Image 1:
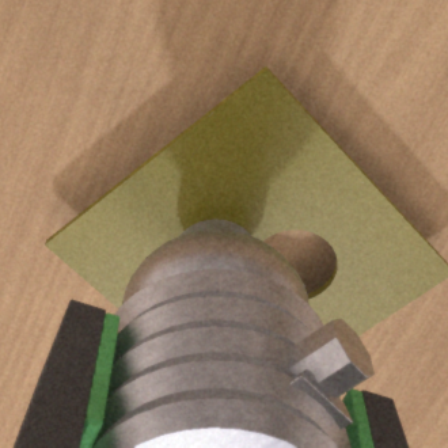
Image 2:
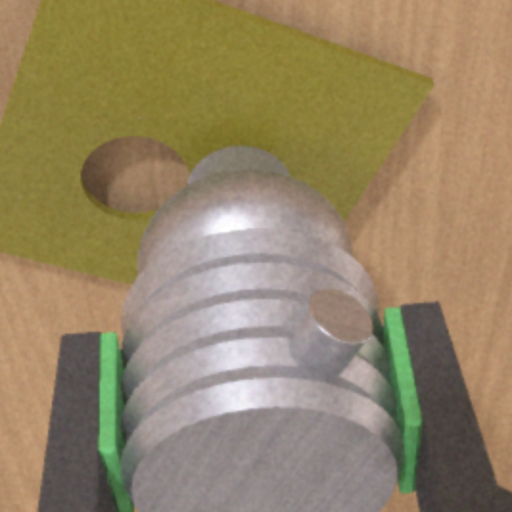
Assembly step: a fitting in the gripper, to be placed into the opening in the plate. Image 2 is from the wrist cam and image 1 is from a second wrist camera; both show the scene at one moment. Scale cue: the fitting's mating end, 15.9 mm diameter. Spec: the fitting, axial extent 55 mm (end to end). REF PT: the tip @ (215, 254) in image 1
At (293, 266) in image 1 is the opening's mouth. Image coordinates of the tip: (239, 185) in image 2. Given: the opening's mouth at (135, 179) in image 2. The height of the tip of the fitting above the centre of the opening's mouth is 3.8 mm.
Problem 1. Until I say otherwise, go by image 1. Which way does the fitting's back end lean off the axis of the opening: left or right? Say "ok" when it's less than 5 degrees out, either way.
ok
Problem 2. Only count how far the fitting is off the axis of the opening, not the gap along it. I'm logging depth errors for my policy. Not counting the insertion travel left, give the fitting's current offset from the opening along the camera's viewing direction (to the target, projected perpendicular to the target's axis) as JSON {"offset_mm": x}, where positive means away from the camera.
{"offset_mm": -6.7}
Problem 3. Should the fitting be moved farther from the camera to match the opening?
Yes
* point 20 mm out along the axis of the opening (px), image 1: (304, 340)
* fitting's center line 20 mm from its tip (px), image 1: (215, 329)
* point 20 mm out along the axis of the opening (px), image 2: (136, 273)
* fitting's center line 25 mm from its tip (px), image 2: (249, 307)
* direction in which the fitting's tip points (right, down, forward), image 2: [-0.07, -0.80, 0.60]
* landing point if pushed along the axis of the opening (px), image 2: (237, 169)
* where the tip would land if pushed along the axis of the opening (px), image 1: (215, 242)
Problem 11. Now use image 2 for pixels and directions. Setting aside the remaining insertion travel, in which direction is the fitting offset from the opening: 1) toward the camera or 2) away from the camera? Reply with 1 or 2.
1
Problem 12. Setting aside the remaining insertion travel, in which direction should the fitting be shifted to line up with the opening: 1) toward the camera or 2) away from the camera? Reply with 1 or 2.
2
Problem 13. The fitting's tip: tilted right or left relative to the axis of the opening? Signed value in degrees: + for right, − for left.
0
